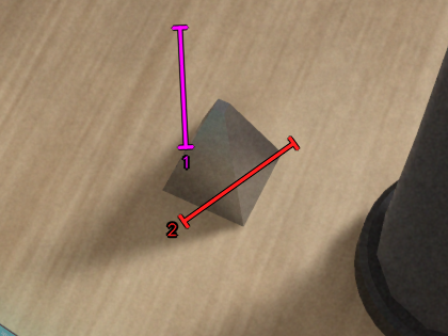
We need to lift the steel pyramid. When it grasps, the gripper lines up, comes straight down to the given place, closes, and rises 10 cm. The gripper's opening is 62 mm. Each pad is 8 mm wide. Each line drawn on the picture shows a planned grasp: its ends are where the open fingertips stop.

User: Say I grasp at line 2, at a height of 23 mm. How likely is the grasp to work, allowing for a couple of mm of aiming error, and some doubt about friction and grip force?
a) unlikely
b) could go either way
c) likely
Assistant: a
